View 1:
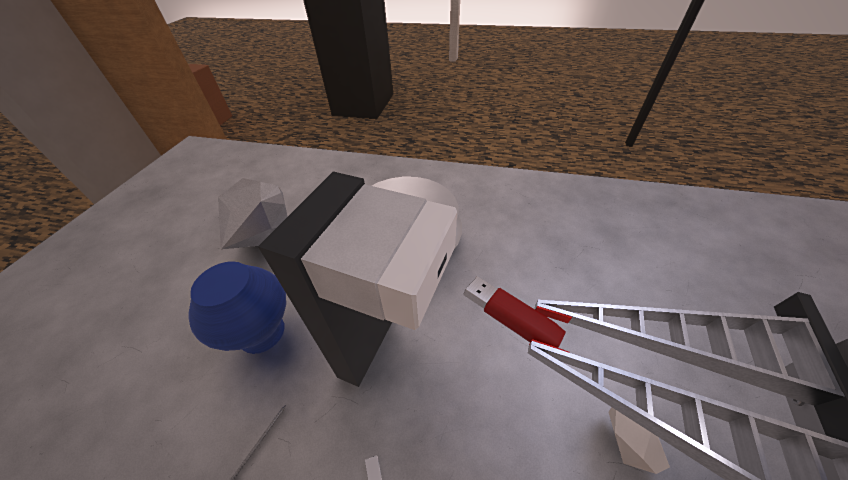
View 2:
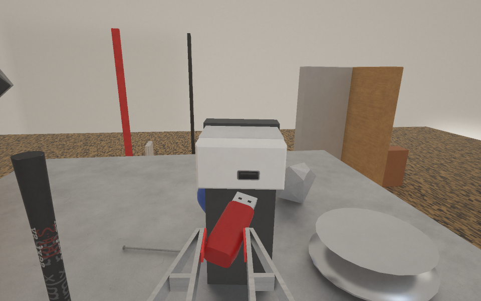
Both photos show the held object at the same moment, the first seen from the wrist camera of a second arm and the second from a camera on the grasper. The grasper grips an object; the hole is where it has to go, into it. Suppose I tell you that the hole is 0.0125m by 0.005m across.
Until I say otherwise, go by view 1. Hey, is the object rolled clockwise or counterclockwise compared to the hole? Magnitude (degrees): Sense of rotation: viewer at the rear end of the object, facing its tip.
Clockwise, 11°
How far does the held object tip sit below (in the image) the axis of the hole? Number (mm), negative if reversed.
5.3
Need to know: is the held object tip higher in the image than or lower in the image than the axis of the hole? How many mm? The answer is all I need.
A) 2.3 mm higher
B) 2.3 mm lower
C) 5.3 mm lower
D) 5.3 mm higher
C
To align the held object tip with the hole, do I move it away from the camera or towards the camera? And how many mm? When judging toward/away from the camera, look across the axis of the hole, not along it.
Towards, 5.4 mm
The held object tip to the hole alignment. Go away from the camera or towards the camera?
Towards
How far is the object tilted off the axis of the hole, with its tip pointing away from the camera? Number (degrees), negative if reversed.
5
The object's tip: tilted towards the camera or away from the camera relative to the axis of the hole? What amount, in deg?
Away, 5°
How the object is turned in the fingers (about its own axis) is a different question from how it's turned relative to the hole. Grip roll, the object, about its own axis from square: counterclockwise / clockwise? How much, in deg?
Clockwise, 10°
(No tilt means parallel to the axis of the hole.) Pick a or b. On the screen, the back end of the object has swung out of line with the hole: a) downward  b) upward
a
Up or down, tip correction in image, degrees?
Down 16°
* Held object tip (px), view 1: (470, 285)
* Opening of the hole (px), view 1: (442, 265)
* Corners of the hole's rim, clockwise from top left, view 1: (446, 253), (446, 259), (437, 278), (437, 271)
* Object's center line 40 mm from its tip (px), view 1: (545, 334)
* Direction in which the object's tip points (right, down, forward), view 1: [-0.79, -0.50, 0.36]
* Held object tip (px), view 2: (246, 197)
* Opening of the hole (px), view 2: (248, 175)
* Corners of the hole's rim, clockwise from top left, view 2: (238, 171), (258, 171), (258, 179), (238, 178)
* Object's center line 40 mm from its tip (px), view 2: (222, 246)
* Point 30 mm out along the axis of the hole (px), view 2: (249, 198)
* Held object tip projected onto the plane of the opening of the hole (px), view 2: (246, 186)
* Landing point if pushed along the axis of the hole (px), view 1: (441, 276)
